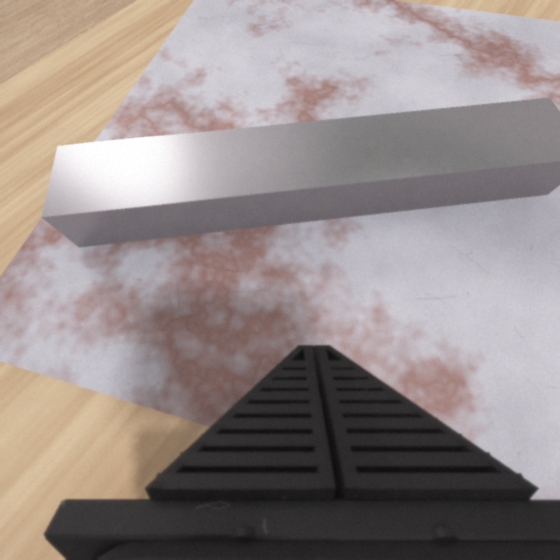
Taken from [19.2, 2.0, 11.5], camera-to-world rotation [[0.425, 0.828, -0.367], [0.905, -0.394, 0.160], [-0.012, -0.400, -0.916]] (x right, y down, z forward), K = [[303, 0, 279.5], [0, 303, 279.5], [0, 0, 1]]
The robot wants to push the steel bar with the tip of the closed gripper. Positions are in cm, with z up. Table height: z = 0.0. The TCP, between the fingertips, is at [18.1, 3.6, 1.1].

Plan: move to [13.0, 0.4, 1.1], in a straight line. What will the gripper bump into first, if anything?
Nothing

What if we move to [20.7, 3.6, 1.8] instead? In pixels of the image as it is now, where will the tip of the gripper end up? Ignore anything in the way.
[358, 438]

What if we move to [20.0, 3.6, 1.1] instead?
[342, 414]
